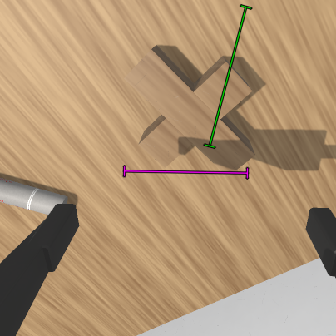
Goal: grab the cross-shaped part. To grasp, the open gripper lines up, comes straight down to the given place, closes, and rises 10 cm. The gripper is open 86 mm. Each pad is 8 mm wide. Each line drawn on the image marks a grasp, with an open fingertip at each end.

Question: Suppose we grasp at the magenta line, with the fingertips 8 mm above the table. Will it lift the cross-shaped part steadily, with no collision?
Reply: No.
